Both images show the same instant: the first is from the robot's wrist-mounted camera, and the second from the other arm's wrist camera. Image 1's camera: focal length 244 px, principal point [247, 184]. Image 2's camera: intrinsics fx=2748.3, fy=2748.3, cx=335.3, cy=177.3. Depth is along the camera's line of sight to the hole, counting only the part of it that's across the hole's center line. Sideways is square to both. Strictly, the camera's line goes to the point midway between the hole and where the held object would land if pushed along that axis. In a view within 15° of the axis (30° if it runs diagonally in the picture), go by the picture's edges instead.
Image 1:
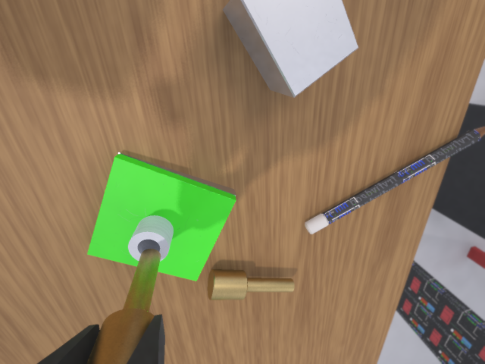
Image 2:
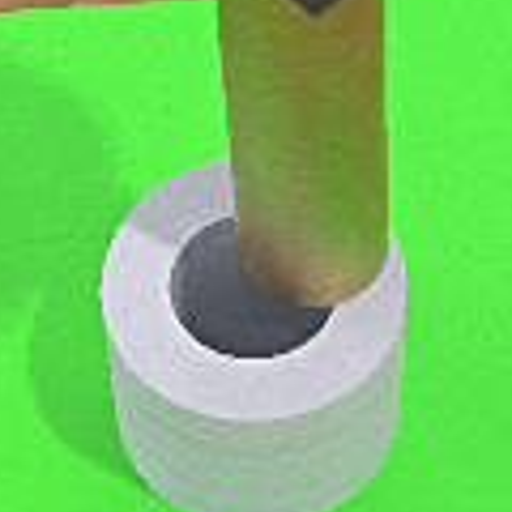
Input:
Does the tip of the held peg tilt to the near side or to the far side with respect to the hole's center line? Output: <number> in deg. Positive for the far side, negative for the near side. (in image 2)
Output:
-3
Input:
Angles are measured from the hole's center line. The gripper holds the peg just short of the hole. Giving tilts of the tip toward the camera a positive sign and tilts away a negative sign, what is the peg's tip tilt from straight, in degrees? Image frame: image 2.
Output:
+3°
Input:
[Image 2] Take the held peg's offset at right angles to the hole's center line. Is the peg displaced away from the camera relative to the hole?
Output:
Yes
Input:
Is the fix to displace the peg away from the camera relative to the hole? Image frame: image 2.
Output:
No
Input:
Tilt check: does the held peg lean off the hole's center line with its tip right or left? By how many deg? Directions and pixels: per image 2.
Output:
2 degrees right
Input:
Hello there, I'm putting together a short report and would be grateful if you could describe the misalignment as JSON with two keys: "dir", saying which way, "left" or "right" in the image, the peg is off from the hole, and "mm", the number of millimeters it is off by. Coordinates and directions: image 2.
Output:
{"dir": "right", "mm": 3.9}
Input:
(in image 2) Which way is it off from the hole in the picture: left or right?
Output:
Right
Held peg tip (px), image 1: [150, 256]
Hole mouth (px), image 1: [148, 248]
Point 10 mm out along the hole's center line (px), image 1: [143, 261]
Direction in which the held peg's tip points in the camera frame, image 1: [-0.18, -0.39, 0.90]
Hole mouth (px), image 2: [253, 285]
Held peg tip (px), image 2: [313, 243]
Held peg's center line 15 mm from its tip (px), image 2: [305, 104]
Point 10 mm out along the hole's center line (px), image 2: [250, 201]
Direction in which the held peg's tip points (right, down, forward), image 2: [0.02, 0.58, 0.82]
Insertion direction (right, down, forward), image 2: [-0.01, 0.54, 0.84]
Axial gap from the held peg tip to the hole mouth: 0.7 mm
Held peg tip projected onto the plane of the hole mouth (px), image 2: [313, 249]
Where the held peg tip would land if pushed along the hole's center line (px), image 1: [151, 255]
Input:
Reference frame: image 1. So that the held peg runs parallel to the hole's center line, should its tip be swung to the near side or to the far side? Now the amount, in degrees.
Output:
1 degree to the near side
